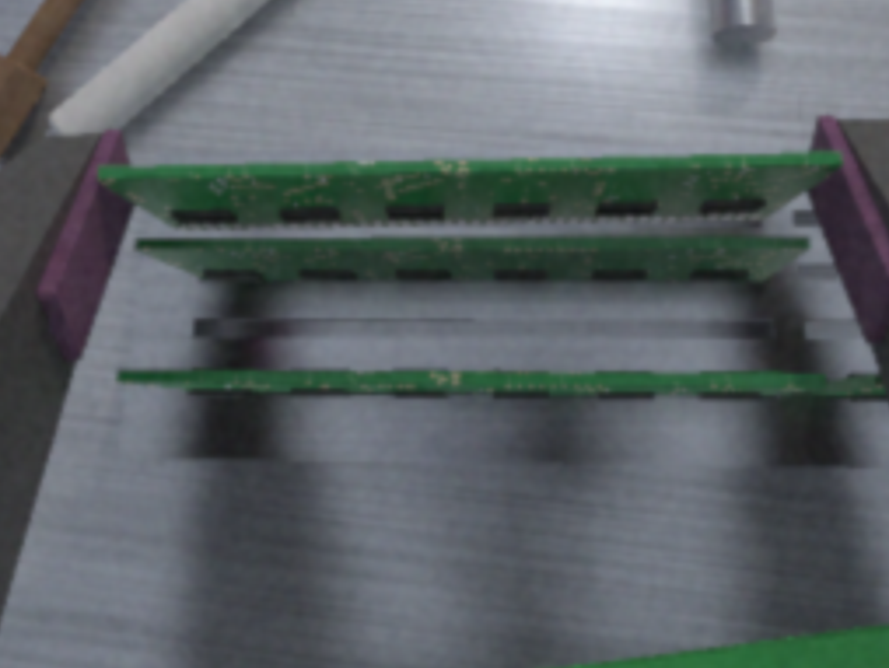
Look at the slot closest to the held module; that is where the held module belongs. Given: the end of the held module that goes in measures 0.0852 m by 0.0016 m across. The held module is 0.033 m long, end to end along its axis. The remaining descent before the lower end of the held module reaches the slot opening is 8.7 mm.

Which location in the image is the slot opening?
[478, 220]
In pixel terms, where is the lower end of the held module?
[471, 220]
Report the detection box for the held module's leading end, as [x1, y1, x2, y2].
[191, 209, 750, 231]
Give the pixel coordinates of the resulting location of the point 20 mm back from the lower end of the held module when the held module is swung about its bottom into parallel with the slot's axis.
[460, 190]
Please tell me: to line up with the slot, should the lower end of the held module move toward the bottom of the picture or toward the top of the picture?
up
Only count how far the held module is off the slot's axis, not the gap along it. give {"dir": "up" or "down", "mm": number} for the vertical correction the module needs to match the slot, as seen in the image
{"dir": "up", "mm": 1.6}
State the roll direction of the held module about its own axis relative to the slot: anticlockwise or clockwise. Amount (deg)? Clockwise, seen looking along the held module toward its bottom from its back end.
2° anticlockwise
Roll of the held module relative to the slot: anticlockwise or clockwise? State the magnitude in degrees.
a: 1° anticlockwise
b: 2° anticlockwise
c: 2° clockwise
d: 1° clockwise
b
